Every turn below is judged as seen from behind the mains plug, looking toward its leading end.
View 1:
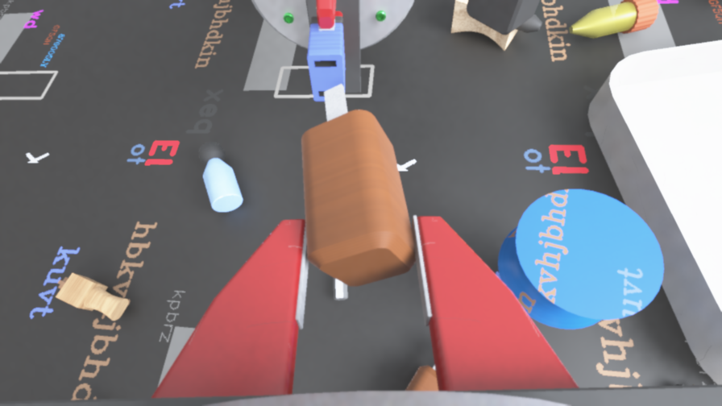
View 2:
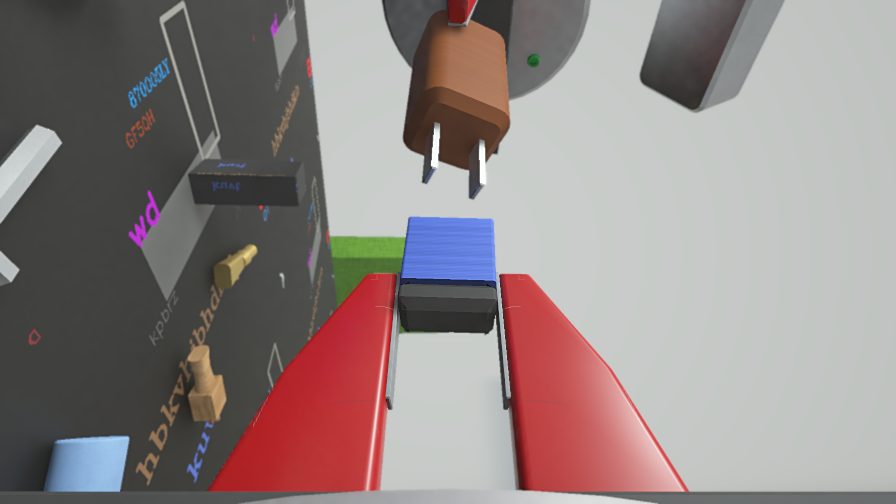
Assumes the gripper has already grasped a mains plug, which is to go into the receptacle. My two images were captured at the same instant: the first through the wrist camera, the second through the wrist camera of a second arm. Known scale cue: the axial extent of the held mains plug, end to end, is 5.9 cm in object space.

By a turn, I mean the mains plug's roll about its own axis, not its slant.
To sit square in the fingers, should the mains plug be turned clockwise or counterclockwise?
clockwise

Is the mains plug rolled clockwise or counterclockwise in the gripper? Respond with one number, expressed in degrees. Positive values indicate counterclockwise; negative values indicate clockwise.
+24
